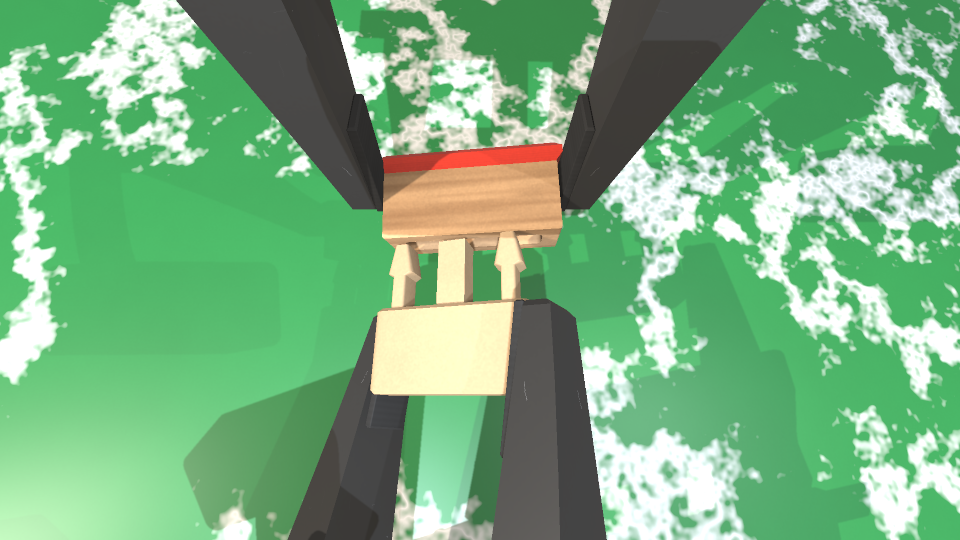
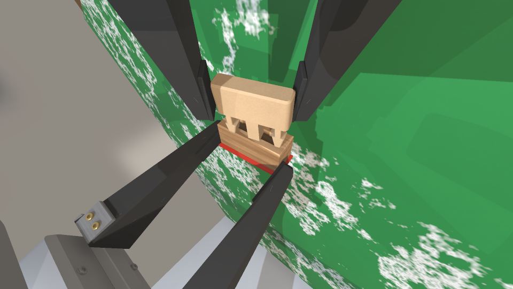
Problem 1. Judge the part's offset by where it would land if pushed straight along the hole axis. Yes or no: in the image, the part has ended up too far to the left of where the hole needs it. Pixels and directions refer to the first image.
Yes

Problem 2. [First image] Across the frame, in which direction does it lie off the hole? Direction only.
left

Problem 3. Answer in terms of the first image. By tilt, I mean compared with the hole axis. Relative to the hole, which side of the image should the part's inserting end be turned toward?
Left

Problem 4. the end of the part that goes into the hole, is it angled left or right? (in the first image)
right

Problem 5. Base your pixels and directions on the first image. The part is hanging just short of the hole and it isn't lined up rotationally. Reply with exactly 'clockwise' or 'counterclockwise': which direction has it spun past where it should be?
counterclockwise

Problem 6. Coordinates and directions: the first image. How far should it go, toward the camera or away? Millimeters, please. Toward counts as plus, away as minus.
-3.8 mm

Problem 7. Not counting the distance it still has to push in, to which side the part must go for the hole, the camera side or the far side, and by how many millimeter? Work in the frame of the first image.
To the far side, 3.8 mm.

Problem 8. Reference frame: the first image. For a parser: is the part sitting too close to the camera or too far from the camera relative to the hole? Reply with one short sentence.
It is too close to the camera.

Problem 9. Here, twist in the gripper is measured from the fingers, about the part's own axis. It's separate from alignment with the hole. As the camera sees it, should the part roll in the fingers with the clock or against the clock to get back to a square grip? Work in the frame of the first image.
against the clock

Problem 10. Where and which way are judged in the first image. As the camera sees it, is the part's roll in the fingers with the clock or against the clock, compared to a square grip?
with the clock

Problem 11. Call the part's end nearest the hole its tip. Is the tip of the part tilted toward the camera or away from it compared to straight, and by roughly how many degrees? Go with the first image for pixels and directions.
Away from the camera, 7°

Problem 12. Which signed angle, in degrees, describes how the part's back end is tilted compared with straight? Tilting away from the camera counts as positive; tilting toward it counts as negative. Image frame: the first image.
-7°
